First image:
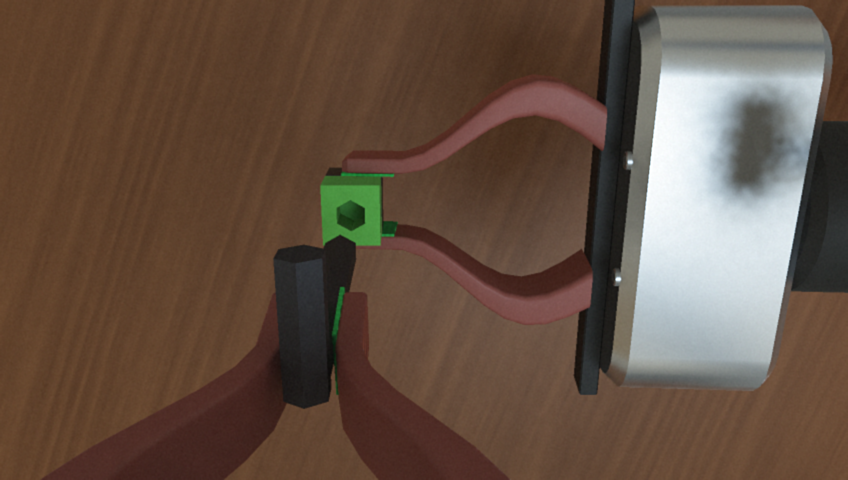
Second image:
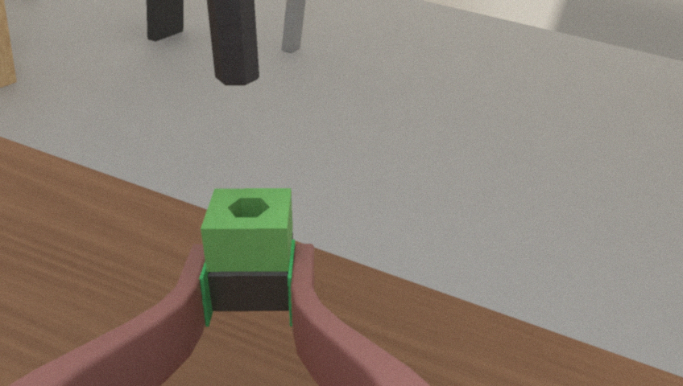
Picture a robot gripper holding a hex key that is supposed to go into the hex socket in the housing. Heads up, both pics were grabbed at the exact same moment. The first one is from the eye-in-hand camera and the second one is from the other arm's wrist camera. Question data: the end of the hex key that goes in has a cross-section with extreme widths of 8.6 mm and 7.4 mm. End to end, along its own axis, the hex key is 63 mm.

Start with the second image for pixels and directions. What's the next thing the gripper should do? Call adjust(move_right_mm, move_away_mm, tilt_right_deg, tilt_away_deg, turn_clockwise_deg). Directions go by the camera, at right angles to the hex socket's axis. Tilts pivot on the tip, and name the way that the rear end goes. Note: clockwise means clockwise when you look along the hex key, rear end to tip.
adjust(0.0, 0.0, 0, 0, 0)
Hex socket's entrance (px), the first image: (350, 215)
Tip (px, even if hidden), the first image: (341, 250)
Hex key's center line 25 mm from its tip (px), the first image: (329, 290)
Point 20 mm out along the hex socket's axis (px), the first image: (344, 238)
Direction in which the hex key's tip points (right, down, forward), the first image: [-0.01, -0.32, 0.95]
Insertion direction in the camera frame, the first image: [-0.01, -0.32, 0.95]
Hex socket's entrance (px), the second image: (248, 207)
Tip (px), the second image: (237, 79)
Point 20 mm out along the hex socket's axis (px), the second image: (241, 123)
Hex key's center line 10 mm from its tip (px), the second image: (232, 27)
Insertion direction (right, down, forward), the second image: [-0.01, 0.86, 0.51]
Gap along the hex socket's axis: 29.2 mm
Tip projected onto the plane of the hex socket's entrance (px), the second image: (248, 207)
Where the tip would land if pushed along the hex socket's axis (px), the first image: (350, 215)
